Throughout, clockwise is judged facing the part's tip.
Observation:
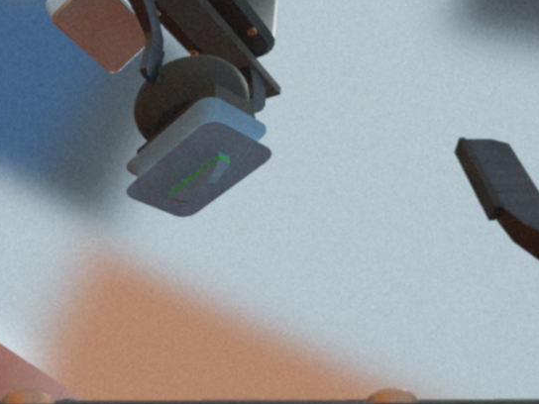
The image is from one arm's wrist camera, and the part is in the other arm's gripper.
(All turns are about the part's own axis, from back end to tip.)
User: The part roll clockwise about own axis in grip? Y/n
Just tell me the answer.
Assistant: no

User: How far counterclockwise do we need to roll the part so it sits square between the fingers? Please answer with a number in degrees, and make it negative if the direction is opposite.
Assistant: -15
